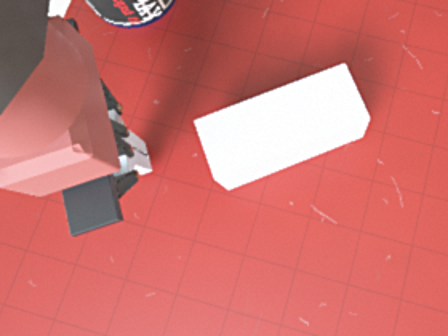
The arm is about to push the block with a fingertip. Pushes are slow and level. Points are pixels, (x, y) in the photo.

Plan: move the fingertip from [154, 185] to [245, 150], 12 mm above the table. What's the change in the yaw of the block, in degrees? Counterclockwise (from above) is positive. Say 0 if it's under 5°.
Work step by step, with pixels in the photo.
In the photo, it goes mostly right.
The center of mass is at [284, 129]. Projected to the push's height, it's at [285, 133].
The push's line passes through the center of mass.
Pushing right, through the center of mass, slides it with almost no turn.
Answer: 0
